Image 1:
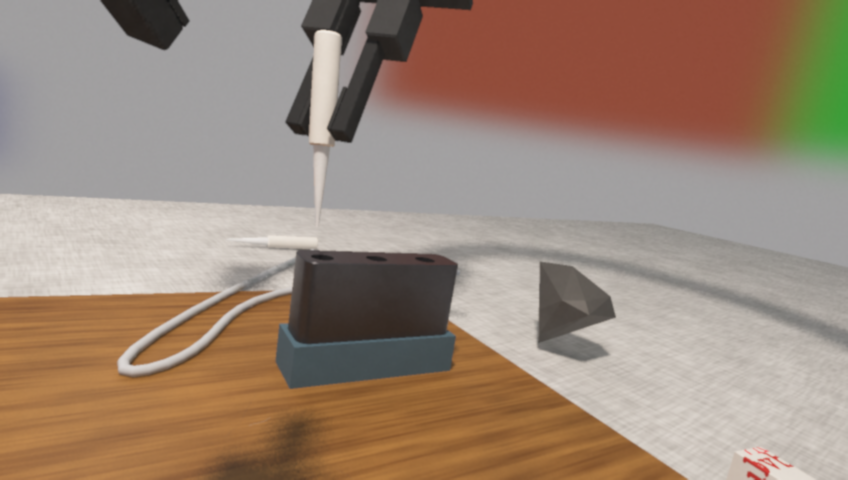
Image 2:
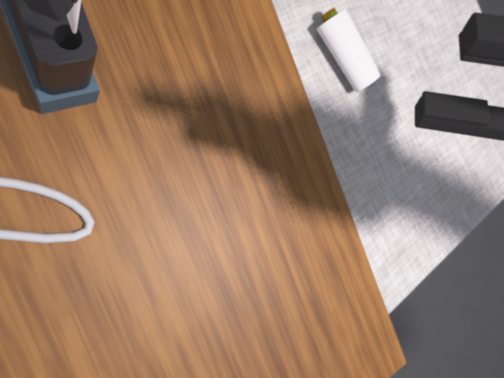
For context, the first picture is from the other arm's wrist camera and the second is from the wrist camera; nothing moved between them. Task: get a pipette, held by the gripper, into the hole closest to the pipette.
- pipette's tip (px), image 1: x=317, y=226
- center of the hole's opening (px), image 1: x=322, y=257
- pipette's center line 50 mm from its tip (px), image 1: x=322, y=131
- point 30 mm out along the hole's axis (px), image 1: x=328, y=203
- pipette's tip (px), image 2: x=74, y=31
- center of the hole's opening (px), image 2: x=68, y=37
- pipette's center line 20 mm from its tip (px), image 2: x=72, y=10
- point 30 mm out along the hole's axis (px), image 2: x=70, y=4
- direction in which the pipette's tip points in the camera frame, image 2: [-0.38, 0.04, 0.92]
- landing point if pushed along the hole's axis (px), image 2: x=72, y=47
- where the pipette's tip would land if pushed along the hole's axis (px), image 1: x=313, y=257
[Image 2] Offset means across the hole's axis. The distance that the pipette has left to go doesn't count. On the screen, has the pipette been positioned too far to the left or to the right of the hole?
It has been positioned too far to the right.
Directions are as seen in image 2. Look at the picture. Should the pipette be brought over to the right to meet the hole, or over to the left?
left
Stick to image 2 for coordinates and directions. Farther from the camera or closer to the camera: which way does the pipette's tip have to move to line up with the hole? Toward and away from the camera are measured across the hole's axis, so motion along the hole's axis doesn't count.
farther
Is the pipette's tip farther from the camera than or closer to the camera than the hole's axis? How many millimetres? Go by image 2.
closer, 4.6 mm
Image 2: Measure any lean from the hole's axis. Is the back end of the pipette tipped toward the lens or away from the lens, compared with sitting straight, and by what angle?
Toward the lens, 4°
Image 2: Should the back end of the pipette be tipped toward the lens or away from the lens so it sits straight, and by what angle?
Away from the lens, 4°
